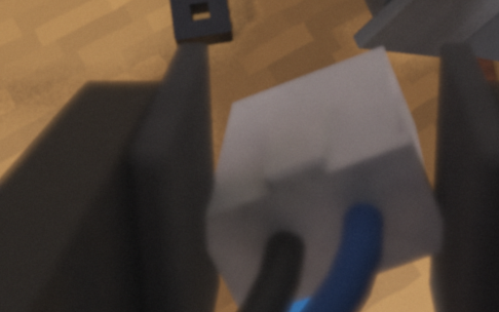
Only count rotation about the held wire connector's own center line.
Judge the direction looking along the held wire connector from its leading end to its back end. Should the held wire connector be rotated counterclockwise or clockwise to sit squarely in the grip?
counterclockwise
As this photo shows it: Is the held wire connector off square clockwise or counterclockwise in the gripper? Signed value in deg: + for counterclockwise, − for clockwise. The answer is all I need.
+22
